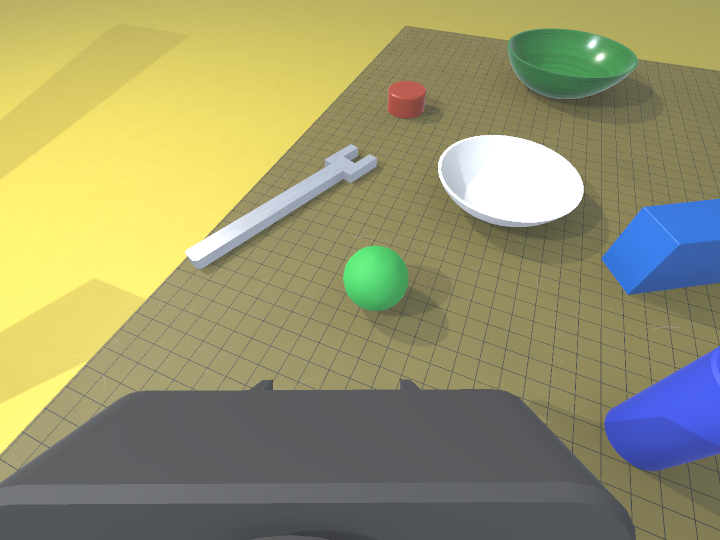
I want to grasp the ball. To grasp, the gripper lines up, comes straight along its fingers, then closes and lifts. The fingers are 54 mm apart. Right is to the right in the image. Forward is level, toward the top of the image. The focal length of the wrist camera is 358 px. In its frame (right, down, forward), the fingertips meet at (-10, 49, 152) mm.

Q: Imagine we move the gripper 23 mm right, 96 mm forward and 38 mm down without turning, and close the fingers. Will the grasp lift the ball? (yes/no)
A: no

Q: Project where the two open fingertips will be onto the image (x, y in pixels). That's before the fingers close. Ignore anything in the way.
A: (338, 266) and (418, 265)

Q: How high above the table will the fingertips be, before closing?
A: 41 mm
